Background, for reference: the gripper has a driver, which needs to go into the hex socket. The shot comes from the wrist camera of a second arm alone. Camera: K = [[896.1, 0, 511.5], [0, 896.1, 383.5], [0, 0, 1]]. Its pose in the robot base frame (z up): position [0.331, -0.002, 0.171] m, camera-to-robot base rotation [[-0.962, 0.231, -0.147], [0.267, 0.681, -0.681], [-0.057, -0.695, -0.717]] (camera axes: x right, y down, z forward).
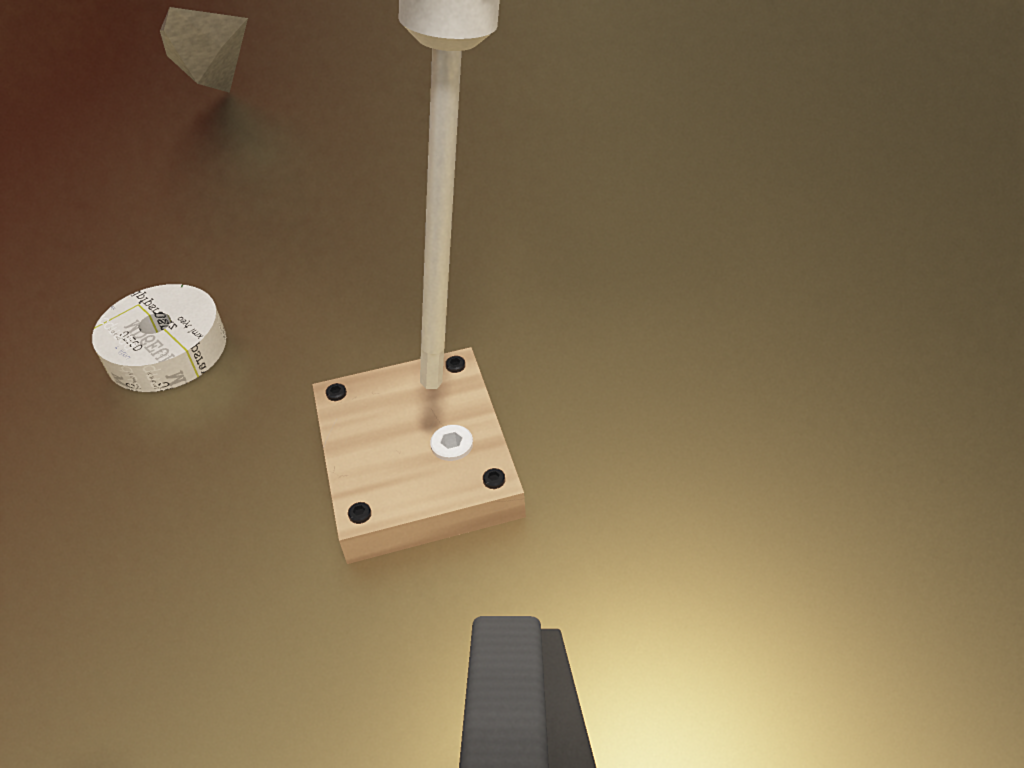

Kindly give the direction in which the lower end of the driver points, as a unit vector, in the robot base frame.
[0.17, 0.06, -0.98]
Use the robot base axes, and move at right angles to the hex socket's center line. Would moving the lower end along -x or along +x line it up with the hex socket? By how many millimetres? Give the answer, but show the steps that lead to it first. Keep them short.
Move right ≈ 2.4 mm, along [-1.00, 0.09, 0.00]
Move to the far side ≈ 2.9 mm, along [-0.09, -1.00, 0.00]
x: 2.4 × -1.0 + 2.9 × -0.09 = -2.7 mm
=> -x, 2.7 mm
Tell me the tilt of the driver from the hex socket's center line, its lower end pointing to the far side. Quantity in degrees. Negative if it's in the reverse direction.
-5
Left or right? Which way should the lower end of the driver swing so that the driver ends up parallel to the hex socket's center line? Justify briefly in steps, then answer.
Lower end at (431, 383)
50 mm back along its center line: (441, 170)
If it were straight, that would be at (396, 185)
The difference has a component of 47.0 px right
At about 5.63 px/mm, that's 47.0 / 5.63 = 8.3 mm
Its top leans asin(8.3 / 50) = 10° that way, so its lower end points left
=> Right
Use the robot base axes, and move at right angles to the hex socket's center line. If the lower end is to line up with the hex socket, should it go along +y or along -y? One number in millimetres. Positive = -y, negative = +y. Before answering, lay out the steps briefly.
Move right ≈ 2.4 mm, along [-1.00, 0.09, 0.00]
Move to the far side ≈ 2.9 mm, along [-0.09, -1.00, 0.00]
y: 2.4 × 0.09 + 2.9 × -1.0 = -2.7 mm
=> 2.7
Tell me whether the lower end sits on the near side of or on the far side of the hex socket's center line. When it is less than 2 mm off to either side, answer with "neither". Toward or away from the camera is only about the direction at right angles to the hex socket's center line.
Near side
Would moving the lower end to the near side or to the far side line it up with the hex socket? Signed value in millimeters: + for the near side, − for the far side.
-2.9
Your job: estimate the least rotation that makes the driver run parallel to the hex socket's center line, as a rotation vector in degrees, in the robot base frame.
[-4, 10, 0]
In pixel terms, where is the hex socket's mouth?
(451, 439)
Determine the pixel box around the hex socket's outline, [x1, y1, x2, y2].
[440, 431, 462, 448]
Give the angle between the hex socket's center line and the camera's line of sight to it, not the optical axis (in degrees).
41 deg
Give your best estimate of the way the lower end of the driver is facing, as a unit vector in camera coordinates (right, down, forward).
[-0.09, 0.77, 0.64]
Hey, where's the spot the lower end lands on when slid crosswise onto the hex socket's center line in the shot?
(440, 372)
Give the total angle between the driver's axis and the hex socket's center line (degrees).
11 deg
